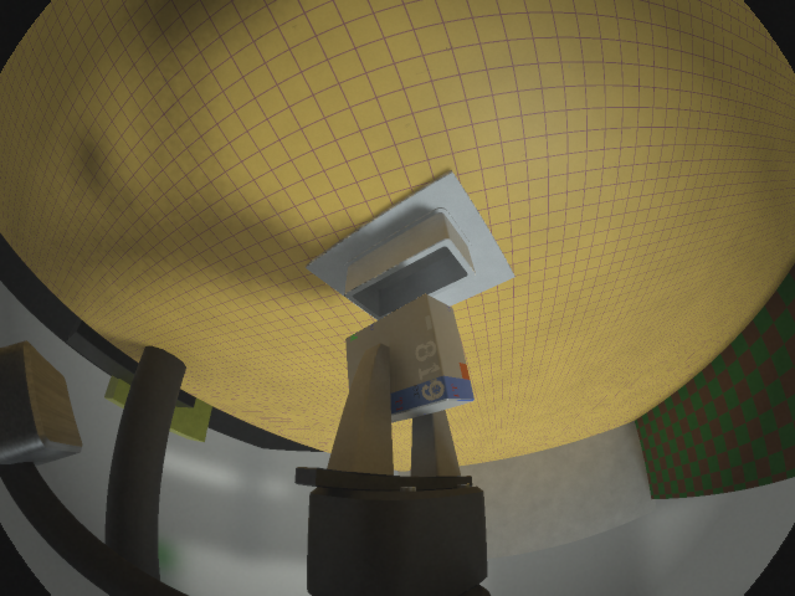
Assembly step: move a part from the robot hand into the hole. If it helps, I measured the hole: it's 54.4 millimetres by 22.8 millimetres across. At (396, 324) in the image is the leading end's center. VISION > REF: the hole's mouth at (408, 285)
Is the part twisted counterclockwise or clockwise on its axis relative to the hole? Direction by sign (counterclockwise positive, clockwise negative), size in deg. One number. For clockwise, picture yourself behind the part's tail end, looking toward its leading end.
7
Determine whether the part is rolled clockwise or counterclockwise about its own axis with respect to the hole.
Counterclockwise
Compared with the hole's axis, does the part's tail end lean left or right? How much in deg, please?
6° right
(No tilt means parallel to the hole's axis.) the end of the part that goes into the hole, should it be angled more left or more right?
right
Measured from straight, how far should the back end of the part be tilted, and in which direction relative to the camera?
9°, toward the camera
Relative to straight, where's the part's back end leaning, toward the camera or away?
It's leaning away from the camera.
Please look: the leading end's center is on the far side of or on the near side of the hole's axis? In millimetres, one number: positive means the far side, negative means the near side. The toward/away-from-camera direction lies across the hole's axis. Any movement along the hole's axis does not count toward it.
13.1
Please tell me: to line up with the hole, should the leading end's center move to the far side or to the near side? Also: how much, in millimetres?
13.1 mm to the near side
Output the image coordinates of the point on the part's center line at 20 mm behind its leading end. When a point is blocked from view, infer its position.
(401, 362)
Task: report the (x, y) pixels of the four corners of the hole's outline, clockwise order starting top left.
(351, 296), (445, 245), (469, 275), (379, 317)
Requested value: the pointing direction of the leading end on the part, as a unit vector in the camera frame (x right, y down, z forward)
[-0.13, -0.85, 0.51]
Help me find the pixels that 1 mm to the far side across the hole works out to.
1.4
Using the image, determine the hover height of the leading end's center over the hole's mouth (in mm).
13.0
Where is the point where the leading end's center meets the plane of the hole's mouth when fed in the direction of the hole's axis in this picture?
(395, 303)
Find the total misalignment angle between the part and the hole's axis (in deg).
11
